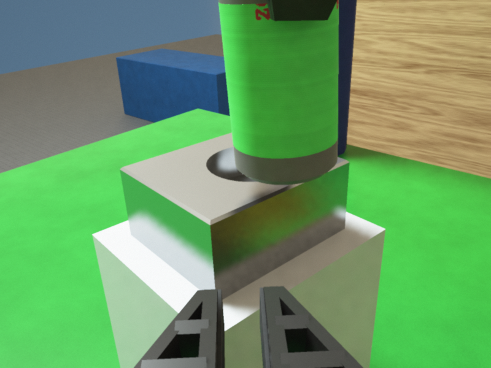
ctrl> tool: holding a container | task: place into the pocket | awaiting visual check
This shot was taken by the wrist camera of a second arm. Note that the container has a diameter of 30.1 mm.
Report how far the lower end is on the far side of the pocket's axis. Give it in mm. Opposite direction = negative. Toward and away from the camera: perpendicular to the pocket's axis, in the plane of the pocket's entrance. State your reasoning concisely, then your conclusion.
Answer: Lower end at (286, 165), pocket at (253, 161)
Gap along the axis ≈ 7.5 mm
Pushed straight in, it lands at (285, 187)
Its miss has a component of 26.6 px toward the camera
Scale that way ≈ 1.28 px/mm
Offset = 26.6 / 1.28 = 20.8 mm
So: -20.8
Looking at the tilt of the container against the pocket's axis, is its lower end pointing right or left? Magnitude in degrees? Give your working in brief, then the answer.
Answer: Lower end at (286, 165)
30 mm back along its center line: (281, 63)
If it were straight, that would be at (286, 63)
The difference has a component of 5.5 px left
At about 3.73 px/mm, that's 5.5 / 3.73 = 1.5 mm
Its upper end leans asin(1.5 / 30) = 3° that way, so its lower end points right
So: Right, 3°
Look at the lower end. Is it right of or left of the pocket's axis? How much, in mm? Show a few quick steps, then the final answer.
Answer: Lower end at (286, 165), pocket at (253, 161)
Gap along the axis ≈ 7.5 mm
Pushed straight in, it lands at (285, 187)
Its miss has a component of 32.2 px right
Scale that way ≈ 3.07 px/mm
Offset = 32.2 / 3.07 = 10.5 mm
So: Right, 10.5 mm
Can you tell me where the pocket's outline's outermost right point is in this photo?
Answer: (300, 160)
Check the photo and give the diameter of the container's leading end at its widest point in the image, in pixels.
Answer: 88 px
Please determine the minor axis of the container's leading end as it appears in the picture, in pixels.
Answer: 36 px
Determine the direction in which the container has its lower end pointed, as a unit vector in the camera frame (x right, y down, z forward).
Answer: [0.08, 0.89, 0.44]
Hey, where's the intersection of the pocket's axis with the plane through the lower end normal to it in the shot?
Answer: (252, 141)
